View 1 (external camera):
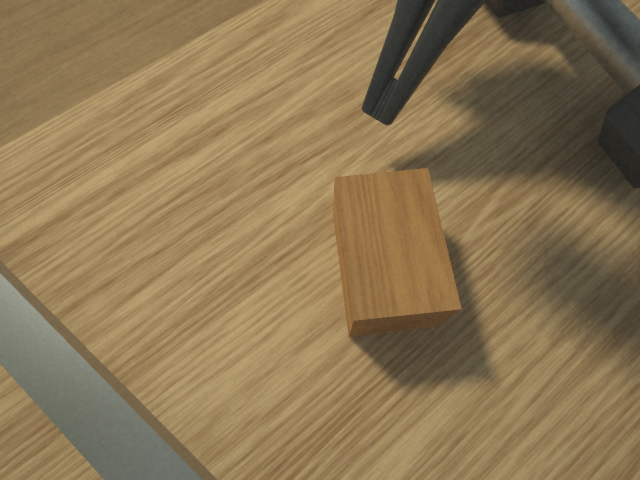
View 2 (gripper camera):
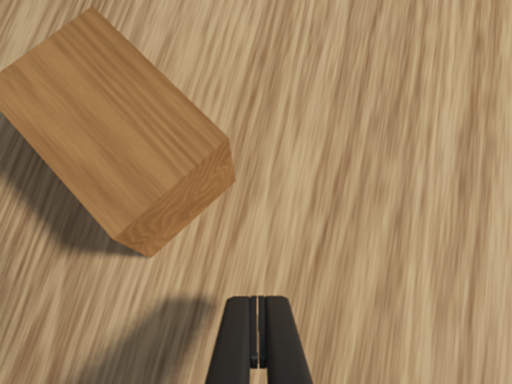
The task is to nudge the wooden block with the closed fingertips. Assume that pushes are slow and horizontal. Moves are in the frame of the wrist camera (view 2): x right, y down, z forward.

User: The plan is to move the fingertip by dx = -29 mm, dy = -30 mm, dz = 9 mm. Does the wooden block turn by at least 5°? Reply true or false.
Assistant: false

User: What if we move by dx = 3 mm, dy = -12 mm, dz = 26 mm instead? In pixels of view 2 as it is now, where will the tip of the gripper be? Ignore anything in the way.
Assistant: (265, 243)
